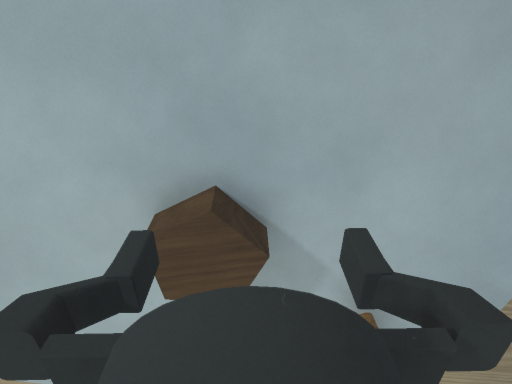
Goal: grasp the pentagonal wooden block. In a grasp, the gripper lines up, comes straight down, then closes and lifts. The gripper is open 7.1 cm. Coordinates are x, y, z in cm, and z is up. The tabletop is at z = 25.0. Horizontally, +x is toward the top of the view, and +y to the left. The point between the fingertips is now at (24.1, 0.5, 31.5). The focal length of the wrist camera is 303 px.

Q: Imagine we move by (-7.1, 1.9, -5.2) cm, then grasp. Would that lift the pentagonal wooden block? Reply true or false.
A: true

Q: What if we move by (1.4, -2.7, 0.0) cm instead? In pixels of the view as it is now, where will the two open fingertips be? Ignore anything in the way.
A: (226, 215) and (420, 214)

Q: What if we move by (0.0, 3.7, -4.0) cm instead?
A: (102, 196) and (246, 195)

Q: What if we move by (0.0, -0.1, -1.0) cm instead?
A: (166, 232) and (338, 230)

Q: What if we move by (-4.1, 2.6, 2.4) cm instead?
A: (86, 373) and (274, 370)

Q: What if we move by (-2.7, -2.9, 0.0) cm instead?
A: (235, 296) and (399, 293)

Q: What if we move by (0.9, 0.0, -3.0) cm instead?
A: (171, 188) and (326, 187)

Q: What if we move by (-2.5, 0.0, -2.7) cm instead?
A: (179, 251) and (320, 249)
